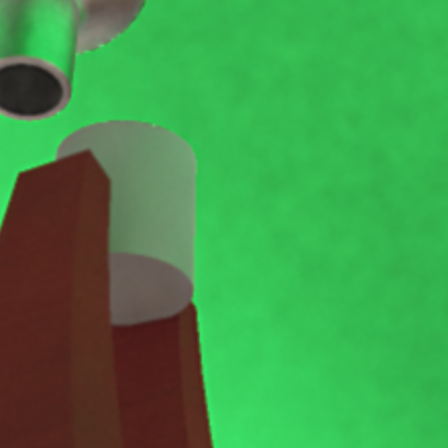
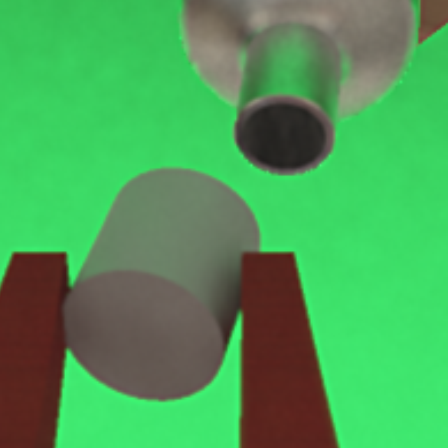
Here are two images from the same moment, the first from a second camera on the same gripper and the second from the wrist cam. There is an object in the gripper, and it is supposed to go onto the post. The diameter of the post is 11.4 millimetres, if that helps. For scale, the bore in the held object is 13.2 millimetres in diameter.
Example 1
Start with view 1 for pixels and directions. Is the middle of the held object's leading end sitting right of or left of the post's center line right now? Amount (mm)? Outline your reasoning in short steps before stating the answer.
Leading end at [126, 159], post at [25, 90]
Gap along the axis ≈ 6.0 mm
Pushed straight on, it lands at [128, 122]
Its miss has a component of 105.7 px right
Scale that way ≈ 8.11 px/mm
Offset = 105.7 / 8.11 = 13.0 mm
Answer: Right, 13.0 mm

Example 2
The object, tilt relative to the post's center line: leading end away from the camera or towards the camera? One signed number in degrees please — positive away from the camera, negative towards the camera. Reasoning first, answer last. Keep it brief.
If it were straight, the object would be seen about 49° from end-on
It's seen about 57° from end-on
Its back end leans 57 - 49 = 8° away from the camera, so its leading end points towards the camera
Answer: -8

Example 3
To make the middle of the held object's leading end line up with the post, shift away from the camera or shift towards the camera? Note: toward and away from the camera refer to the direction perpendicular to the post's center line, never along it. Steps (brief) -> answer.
View 1: leading end at [126, 159], post at [25, 90]
View 2: leading end at [186, 229], post at [284, 136]
Let g be the gap along the axis, d the offset away from view 1's camera, and s the offset to the right in view 1
s ≈ 13.0 mm
In view 1 it looks 6.7 mm out along the axis: 0.72 g + 0.69 d - 0.04 s = 6.7
In view 2 it looks 11.5 mm out along the axis: 0.62 g - 0.35 d + 0.7 s = 11.5
Solving: g = 6.2 mm, d = 4.0 mm
Answer: Towards
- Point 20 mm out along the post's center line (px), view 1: [7, 218]
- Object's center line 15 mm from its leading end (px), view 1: [120, 268]
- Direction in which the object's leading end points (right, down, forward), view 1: [0.01, -0.77, 0.63]
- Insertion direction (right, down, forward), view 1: [0.00, -0.68, 0.73]
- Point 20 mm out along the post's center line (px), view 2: [268, 262]
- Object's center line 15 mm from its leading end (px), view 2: [149, 319]
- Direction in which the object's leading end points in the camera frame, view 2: [0.21, -0.50, 0.84]
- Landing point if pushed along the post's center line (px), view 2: [193, 194]
